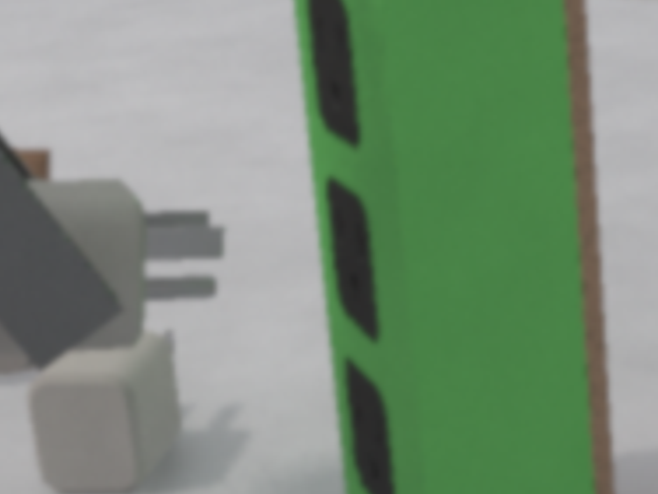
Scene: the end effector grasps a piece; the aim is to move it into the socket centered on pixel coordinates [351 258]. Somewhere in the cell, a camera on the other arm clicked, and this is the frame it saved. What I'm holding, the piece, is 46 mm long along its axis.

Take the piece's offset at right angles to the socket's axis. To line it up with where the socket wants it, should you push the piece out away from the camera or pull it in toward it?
Pull in

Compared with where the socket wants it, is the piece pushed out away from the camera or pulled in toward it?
Pushed out

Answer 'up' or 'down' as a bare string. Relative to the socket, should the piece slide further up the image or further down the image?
down

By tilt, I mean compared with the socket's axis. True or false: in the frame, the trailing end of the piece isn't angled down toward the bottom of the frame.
True
